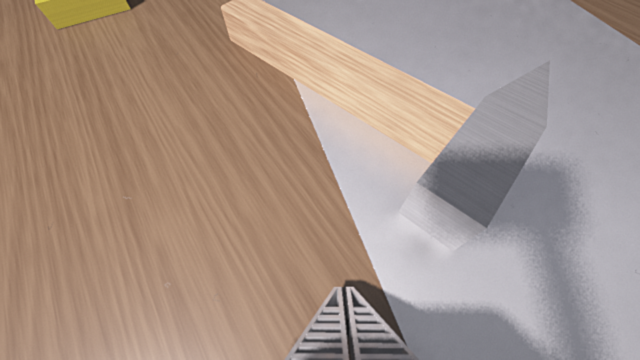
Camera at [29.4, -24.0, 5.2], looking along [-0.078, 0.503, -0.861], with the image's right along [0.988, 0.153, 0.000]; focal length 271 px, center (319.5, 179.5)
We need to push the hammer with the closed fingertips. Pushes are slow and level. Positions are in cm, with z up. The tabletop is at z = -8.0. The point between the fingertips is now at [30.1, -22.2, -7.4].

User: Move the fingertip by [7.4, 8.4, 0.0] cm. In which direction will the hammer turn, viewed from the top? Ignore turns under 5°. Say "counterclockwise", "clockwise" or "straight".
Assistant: counterclockwise

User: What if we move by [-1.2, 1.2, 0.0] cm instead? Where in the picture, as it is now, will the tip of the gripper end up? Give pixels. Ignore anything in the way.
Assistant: [319, 263]

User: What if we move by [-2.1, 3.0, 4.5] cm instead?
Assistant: [303, 175]

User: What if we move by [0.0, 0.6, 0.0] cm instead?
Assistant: [344, 280]
